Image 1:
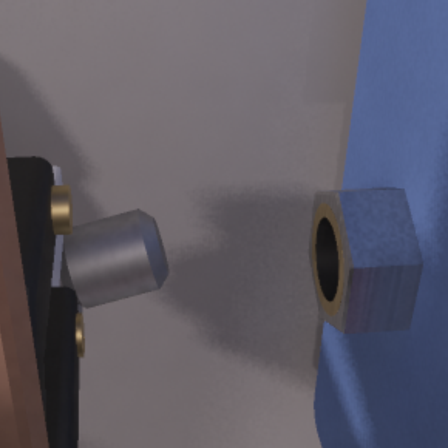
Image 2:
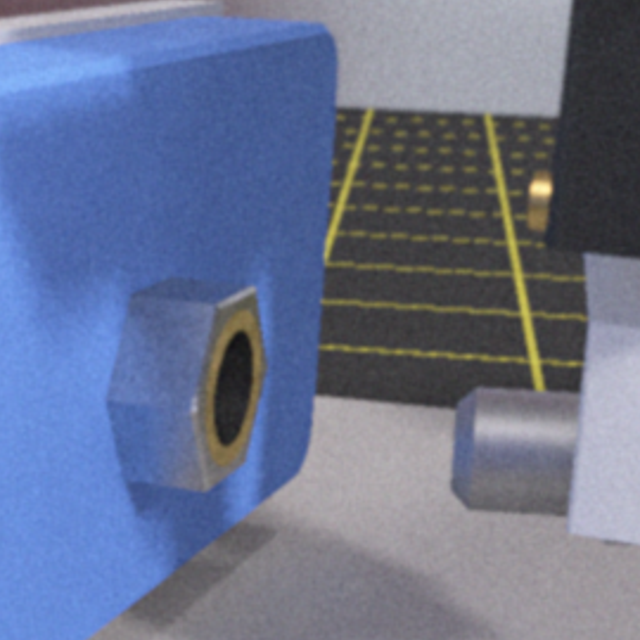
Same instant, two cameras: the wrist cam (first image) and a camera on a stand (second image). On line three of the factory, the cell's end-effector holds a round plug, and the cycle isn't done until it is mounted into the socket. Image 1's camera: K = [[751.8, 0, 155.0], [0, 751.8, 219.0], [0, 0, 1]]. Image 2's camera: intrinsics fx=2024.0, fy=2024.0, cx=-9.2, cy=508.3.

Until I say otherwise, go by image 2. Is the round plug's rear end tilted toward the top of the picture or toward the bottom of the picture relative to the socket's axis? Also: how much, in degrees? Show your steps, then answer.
Tip at (453, 447)
10 mm back along its center line: (563, 454)
If it were straight, that would be at (561, 463)
The difference has a component of 8.8 px toward the top of the picture
At about 10.83 px/mm, that's 8.8 / 10.83 = 0.8 mm
Its rear end leans asin(0.8 / 10) = 5° that way, so its tip points toward the bottom of the picture
Answer: 5° up
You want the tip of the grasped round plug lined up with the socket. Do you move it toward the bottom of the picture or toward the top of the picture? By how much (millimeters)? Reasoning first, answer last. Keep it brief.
Tip at (453, 447), socket at (233, 388)
Gap along the axis ≈ 22.9 mm
Pushed straight in, it lands at (224, 415)
Its miss has a component of 27.9 px toward the bottom of the picture
Scale that way ≈ 10.11 px/mm
Offset = 27.9 / 10.11 = 2.8 mm
Answer: 2.8 mm up
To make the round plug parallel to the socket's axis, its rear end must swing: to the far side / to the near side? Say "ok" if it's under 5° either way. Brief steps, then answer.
If it were straight, the round plug would be seen about 78° from end-on
It's seen about 91° from end-on
Its rear end leans 91 - 78 = 13° to the far side, so its tip points to the near side
Answer: Near side
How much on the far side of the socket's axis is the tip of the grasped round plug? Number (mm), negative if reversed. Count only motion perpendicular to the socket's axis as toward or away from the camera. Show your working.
Image 2: tip at (453, 447), socket at (233, 388)
Image 1: tip at (161, 245), socket at (326, 259)
Let g be the gap along the axis, d the offset away from image 2's camera, and s the offset downward in image 2
s ≈ 2.8 mm
In image 2 it looks 21.1 mm out along the axis: 0.95 g + 0.32 d = 21.1
In image 1 it looks -3.2 mm across the axis (down is positive): 0.62 d - 0.79 s = -3.2
Solving: g = 22.7 mm, d = -1.6 mm
Answer: -1.6
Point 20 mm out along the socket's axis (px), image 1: (183, 267)
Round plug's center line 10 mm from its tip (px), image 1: (92, 264)
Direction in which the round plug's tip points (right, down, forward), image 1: [0.96, -0.26, -0.07]
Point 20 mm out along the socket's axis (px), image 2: (431, 415)
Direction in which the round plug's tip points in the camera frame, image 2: [-0.98, -0.07, 0.21]
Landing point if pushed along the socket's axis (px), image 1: (324, 236)
